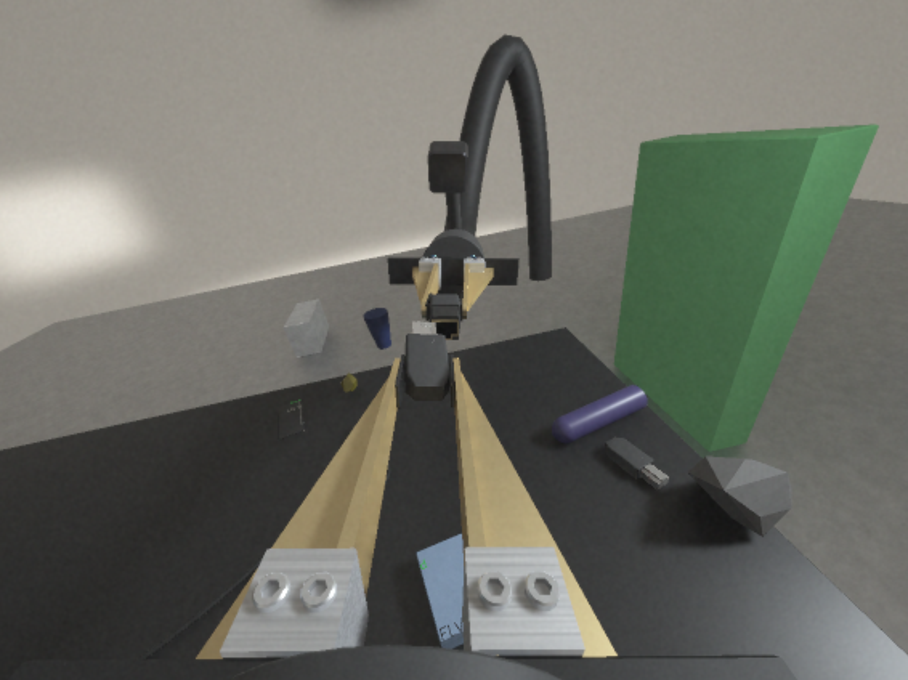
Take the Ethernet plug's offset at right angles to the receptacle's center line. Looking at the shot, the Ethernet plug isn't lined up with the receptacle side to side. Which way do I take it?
Right
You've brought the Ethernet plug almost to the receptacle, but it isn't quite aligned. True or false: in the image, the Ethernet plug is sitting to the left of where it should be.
True
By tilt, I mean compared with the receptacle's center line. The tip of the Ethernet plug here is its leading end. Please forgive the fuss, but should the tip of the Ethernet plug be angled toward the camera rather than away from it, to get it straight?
No
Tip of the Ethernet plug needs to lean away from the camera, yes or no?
Yes
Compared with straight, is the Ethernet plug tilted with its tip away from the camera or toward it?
It's tilted with its tip toward the camera.
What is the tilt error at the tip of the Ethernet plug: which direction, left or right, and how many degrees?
Left, 5°
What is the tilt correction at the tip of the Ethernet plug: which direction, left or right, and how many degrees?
Right, 5°
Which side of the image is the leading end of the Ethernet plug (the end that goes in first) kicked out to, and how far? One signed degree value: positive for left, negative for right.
5°
